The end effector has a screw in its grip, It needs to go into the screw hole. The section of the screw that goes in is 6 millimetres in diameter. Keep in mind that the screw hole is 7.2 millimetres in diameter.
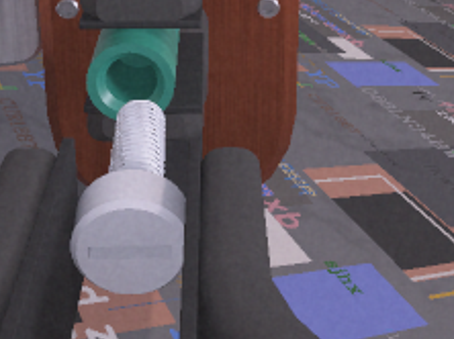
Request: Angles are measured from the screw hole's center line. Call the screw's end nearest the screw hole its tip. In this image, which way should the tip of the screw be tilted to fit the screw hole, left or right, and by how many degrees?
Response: Right, 2.7 degrees

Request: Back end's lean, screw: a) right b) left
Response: a

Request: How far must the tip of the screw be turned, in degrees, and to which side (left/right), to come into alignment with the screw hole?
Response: 2.7 degrees, right

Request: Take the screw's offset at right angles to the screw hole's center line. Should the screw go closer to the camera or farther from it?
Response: Farther

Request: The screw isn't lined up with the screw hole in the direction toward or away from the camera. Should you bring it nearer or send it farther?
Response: Farther

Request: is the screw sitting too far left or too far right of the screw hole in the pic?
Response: too far right

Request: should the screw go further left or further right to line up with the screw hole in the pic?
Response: further left

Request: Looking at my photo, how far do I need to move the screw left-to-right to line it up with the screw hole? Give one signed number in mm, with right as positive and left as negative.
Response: -2.1 mm

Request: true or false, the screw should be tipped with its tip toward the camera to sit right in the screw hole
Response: false
